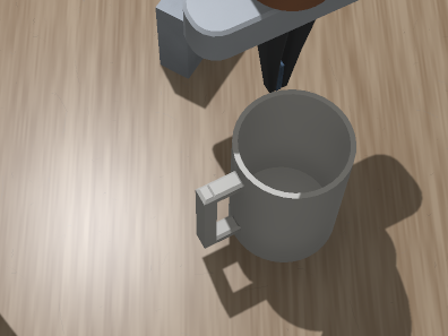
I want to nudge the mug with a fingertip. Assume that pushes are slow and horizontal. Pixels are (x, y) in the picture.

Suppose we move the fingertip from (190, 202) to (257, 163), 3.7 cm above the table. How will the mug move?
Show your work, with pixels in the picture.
In the picture, it goes mostly right.
The center of mass is at (278, 188). Projected to the push's height, it's at (277, 194).
The push's line passes above the center of mass.
Pushing right, above the center of mass, turns it clockwise.
Answer: It slides, and turns clockwise by about 30° (seen from above).
